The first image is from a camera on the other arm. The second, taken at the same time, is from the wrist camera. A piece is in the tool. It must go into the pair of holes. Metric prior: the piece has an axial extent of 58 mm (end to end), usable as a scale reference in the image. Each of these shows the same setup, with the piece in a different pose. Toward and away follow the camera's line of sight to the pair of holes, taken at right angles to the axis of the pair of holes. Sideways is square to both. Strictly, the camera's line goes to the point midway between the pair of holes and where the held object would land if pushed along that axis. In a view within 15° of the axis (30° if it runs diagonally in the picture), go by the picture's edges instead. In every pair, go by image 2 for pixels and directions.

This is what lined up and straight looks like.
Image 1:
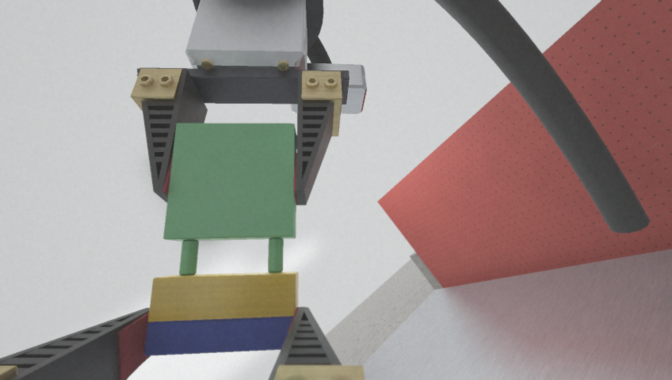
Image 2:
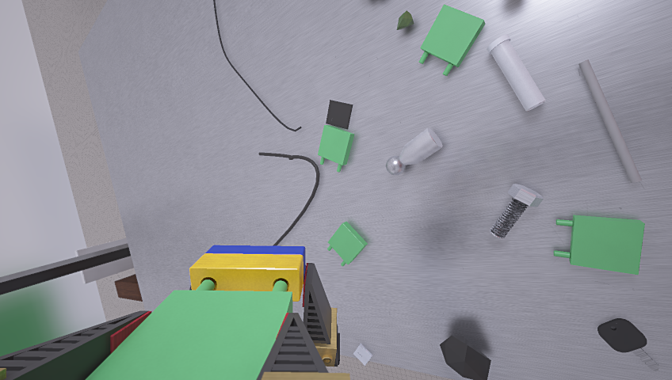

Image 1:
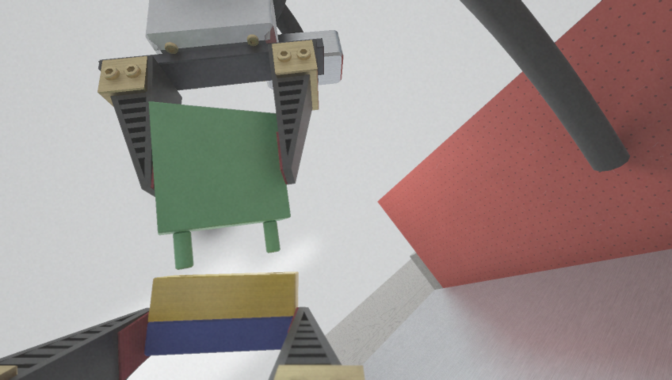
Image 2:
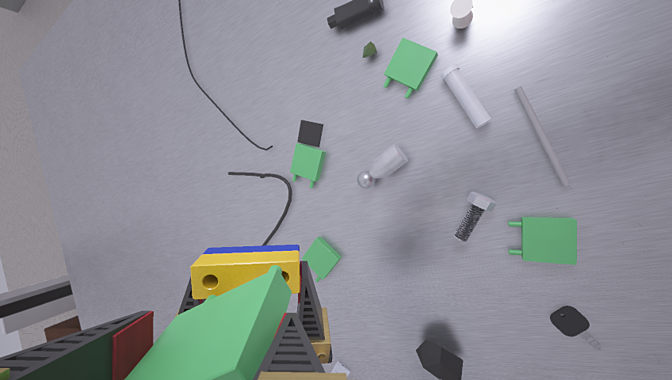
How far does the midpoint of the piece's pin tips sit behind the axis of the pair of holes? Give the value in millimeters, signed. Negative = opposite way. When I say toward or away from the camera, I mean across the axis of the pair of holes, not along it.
0
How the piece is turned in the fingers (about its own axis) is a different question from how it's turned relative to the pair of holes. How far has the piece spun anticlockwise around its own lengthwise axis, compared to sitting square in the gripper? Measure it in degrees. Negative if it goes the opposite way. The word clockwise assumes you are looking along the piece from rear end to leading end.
27.7
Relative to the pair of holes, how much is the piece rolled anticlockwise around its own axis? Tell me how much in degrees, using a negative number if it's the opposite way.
27.7
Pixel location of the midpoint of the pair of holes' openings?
(246, 280)
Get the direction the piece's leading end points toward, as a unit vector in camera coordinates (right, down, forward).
[0.01, -0.23, 0.97]

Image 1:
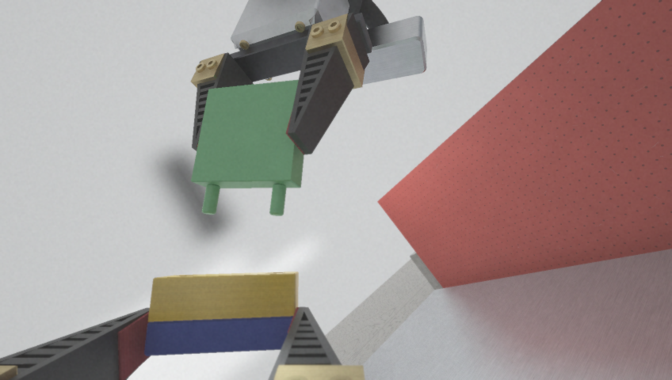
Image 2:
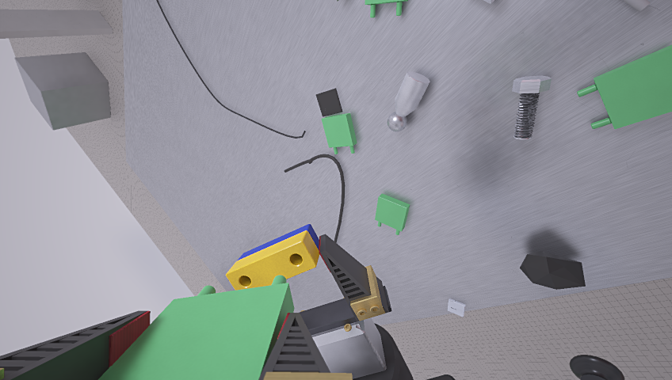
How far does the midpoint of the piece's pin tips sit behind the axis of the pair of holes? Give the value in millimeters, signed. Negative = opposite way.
-4
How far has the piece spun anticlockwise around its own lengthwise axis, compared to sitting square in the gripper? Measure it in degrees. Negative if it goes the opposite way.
9.8
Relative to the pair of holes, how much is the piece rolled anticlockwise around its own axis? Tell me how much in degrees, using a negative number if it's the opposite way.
-17.4
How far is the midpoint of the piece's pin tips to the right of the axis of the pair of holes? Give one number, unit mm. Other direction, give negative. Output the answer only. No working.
-7
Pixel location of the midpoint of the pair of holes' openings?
(269, 270)
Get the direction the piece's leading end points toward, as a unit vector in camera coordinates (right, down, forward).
[0.01, -0.23, 0.97]

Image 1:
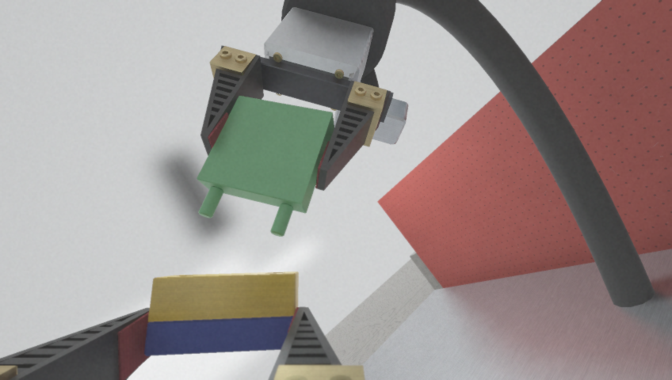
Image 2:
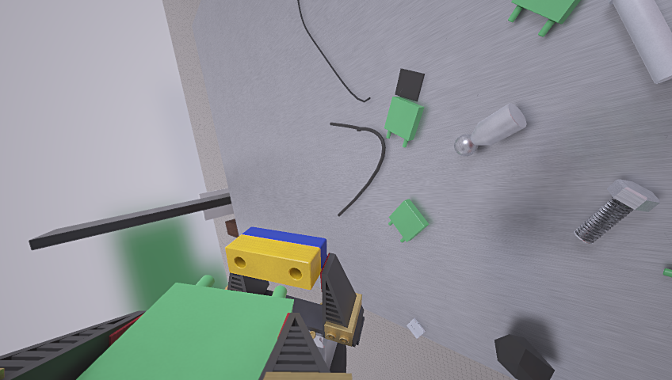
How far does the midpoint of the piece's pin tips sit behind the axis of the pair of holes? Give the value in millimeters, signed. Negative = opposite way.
-4
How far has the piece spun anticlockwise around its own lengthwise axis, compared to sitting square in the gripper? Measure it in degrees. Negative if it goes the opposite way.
-8.4
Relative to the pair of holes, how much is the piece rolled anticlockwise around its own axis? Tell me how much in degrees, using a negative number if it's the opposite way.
-8.4
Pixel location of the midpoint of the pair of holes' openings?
(266, 268)
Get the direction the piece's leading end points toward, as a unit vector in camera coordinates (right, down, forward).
[0.01, -0.23, 0.97]

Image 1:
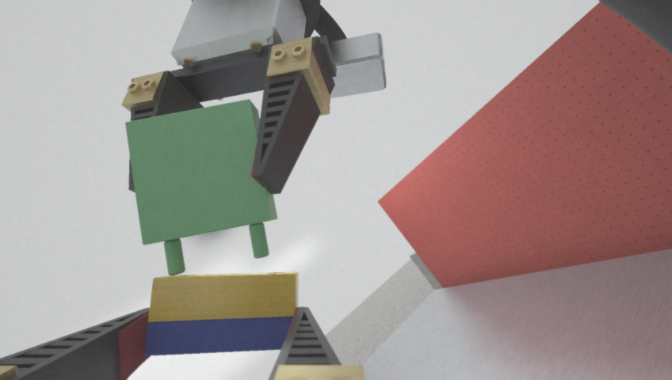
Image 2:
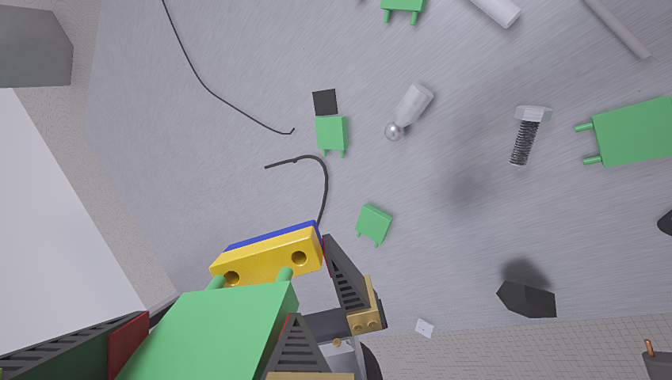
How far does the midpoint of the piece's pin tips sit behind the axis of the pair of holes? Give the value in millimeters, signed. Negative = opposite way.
3
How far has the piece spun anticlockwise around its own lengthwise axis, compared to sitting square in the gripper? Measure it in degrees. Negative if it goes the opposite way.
14.9
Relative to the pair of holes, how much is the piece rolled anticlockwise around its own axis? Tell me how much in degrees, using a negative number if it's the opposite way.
-4.2
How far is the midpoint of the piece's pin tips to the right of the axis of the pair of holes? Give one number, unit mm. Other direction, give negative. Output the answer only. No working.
-3
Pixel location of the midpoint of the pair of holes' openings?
(265, 268)
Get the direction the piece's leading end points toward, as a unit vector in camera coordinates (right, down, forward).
[0.13, -0.41, 0.90]

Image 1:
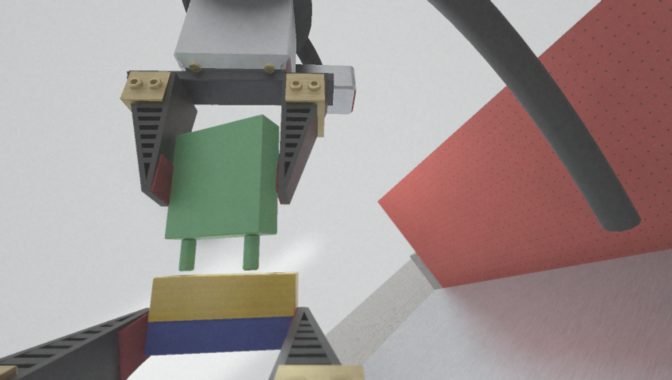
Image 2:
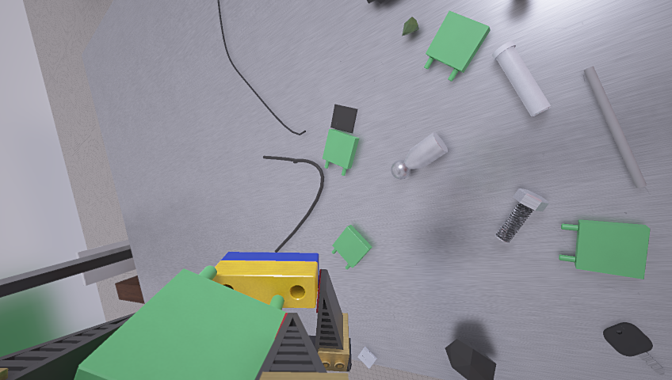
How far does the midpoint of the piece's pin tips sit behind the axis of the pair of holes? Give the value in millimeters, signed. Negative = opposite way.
0
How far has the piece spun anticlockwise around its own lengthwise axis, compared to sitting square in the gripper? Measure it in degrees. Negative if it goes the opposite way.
-25.5
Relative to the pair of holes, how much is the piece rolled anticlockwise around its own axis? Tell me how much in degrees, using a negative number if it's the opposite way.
-25.5
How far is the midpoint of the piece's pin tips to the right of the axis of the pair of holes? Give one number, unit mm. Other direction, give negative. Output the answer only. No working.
-8
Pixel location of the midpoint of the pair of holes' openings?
(261, 292)
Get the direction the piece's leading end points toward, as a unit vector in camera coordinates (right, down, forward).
[0.01, -0.22, 0.98]
